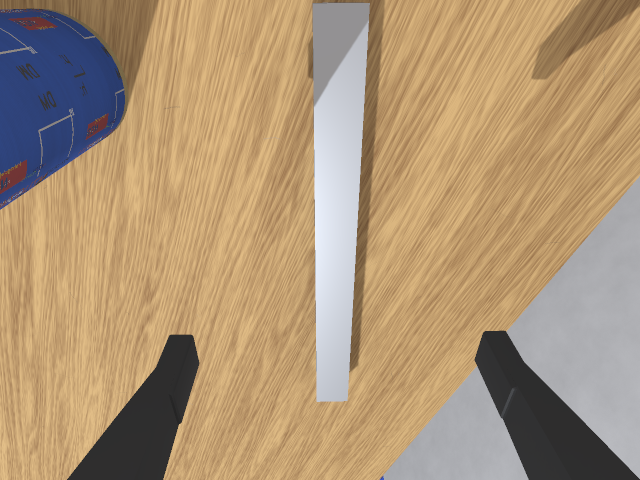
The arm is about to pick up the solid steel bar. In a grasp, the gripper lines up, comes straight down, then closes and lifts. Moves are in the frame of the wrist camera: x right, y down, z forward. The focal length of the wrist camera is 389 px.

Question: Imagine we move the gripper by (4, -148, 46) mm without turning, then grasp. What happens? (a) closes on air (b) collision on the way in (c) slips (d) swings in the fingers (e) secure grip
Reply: d

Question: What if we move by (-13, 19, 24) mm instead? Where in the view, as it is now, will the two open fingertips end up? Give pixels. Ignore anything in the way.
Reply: (184, 379) and (426, 375)

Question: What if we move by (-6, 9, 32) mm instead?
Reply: (207, 348) and (436, 345)

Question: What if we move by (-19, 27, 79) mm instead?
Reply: (207, 358) and (389, 356)

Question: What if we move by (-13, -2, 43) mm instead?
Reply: (197, 319) and (414, 317)
